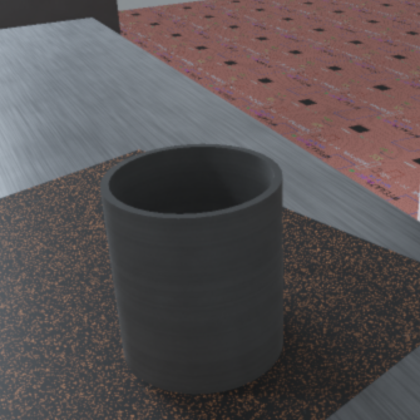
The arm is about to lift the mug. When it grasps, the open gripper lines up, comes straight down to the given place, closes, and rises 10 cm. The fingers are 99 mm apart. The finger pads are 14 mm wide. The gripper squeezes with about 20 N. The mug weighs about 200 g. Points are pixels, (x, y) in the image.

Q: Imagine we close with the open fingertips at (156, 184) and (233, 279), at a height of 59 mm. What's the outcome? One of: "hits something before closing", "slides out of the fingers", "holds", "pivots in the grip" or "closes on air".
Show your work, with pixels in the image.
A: Way in: clear.
The fingers overlap it by 25 mm from their tips.
Width at the pads: 80 mm
Once gripped, the pads press on it head-on.
Weight: about 200 g
Center of mass: (197, 268), 5 mm horizontally from the middle of where it's gripped
The pads can hold that.
Answer: holds
